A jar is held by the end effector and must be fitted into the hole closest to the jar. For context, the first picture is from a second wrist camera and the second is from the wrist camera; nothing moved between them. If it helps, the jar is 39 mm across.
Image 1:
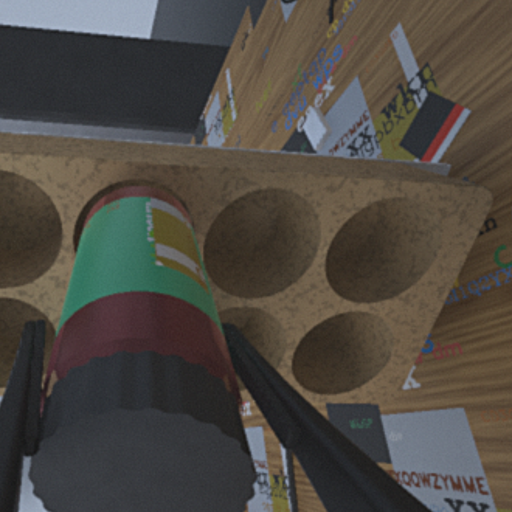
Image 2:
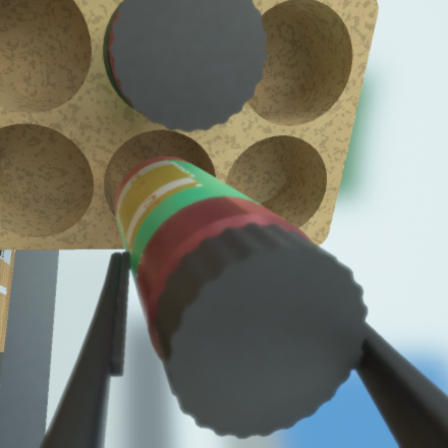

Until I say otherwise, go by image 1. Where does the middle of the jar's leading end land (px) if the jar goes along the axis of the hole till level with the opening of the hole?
(134, 228)
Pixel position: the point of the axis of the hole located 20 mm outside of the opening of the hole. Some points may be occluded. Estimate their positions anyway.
(141, 261)
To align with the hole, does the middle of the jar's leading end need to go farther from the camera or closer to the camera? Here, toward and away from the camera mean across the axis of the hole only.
Farther
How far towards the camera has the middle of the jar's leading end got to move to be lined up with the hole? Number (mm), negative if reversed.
-4.5
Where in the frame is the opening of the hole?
(134, 240)
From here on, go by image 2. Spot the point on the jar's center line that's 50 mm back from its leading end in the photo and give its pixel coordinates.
(199, 251)
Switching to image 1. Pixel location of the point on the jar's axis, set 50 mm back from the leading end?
(138, 322)
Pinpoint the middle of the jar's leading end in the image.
(137, 236)
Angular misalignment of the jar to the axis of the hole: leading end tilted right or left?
Right
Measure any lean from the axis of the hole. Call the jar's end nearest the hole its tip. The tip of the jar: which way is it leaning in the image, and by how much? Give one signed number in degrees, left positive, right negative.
-8°
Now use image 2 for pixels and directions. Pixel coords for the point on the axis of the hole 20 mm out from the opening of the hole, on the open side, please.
(165, 203)
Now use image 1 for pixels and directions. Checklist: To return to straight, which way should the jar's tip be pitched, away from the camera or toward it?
The tip should be pitched 3° away from the camera.
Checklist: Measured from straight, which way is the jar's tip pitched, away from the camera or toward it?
The tip is pitched 3° toward the camera.
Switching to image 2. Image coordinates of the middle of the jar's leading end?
(163, 203)
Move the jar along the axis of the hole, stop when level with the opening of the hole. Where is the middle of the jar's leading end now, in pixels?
(161, 196)
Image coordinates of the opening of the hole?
(161, 186)
